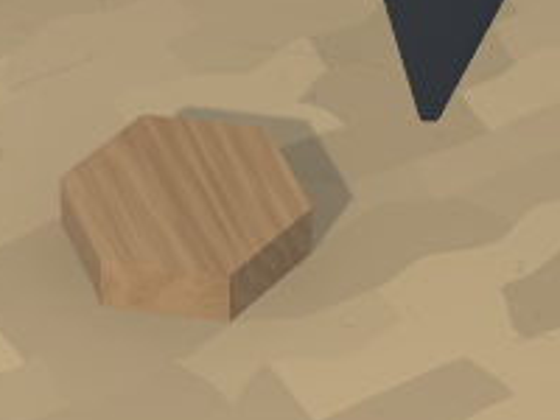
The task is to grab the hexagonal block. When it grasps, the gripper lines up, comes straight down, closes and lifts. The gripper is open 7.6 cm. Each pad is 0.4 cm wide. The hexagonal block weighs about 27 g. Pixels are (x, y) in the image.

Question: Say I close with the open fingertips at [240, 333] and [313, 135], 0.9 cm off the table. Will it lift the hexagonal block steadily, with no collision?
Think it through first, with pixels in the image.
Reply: Way in: clear.
The fingers overlap it by 0.7 cm from their tips.
They meet a corner or a slope.
That's too steep for friction to hold.
Answer: No
